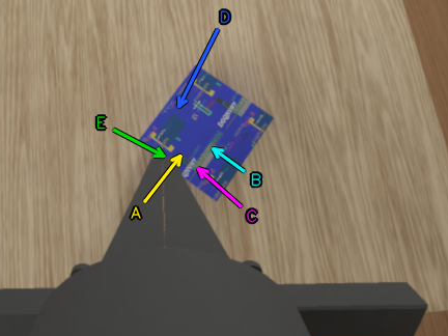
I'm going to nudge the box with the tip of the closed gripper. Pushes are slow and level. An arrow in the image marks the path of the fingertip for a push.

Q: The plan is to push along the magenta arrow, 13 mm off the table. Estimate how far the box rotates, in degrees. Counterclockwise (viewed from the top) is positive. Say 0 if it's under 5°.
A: -15
